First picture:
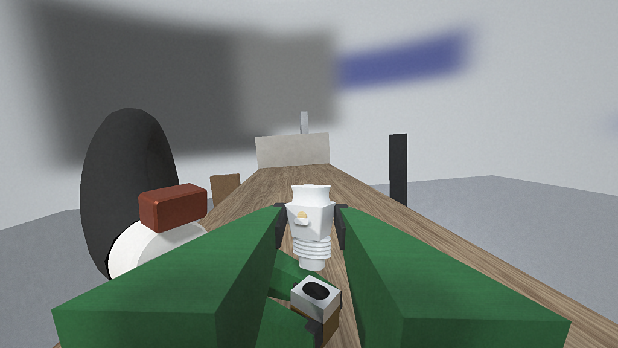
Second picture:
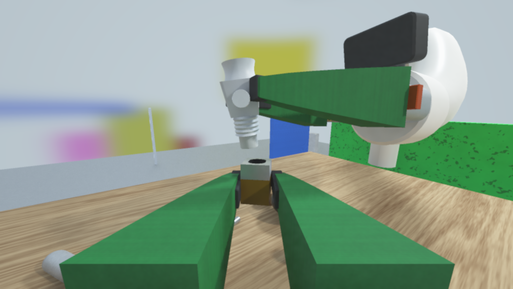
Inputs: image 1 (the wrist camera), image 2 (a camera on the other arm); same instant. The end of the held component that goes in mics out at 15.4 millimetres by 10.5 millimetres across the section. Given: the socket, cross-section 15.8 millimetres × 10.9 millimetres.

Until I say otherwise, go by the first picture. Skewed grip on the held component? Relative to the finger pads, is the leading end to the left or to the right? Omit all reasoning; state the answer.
Right
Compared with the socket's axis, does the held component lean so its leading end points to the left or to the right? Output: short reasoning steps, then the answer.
Leading end at (311, 266)
30 mm back along its center line: (311, 213)
If it were straight, that would be at (312, 216)
The difference has a component of 1.7 px to the left
At about 1.82 px/mm, that's 1.7 / 1.82 = 0.9 mm
Its back end leans asin(0.9 / 30) = 2° that way, so its leading end points to the right
Answer: Right
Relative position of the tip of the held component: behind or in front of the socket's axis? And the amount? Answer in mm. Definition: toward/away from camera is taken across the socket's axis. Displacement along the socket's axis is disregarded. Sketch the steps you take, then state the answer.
The first picture: leading end at (311, 266), socket at (315, 290)
The second picture: leading end at (249, 146), socket at (257, 161)
Let g be the gap along the axis, d the offset away from the first picture's camera, and s the offset to the right in the first picture
s ≈ -2.6 mm
In the first picture it looks 12.1 mm out along the axis: 0.77 g + 0.63 d + 0.01 s = 12.1
In the second picture it looks 8.9 mm out along the axis: 0.98 g - 0.09 d + 0.17 s = 8.9
Solving: g = 10.2 mm, d = 6.8 mm
Answer: 6.8 mm behind
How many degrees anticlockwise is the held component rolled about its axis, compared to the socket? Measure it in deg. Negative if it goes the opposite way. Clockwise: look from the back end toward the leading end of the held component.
8
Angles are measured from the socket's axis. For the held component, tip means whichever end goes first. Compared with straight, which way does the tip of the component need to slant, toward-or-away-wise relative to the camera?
Away from the camera
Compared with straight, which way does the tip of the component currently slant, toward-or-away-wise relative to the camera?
Toward the camera
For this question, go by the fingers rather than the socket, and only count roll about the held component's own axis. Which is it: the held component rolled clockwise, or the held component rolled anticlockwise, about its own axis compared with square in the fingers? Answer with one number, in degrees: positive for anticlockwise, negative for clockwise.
-29
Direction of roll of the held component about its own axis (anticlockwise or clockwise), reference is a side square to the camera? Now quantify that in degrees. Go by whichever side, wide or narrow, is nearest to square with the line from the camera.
29 degrees clockwise
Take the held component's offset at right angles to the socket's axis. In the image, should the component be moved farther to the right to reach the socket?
Yes
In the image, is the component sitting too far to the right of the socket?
No
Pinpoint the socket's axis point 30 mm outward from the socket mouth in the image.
(317, 240)
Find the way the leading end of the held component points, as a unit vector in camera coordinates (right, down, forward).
[0.01, 1.00, 0.05]
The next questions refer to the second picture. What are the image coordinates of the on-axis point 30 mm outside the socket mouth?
(257, 112)
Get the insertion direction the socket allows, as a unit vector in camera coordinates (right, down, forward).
[-0.01, 0.99, 0.12]
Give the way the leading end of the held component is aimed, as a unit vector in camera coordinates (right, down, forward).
[0.12, 0.97, 0.22]
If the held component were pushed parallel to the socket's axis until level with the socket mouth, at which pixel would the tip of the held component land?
(249, 162)
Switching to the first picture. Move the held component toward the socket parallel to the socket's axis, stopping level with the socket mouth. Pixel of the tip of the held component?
(311, 281)
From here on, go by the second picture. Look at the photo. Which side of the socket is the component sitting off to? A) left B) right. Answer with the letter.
A
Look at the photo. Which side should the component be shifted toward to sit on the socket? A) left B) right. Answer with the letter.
B
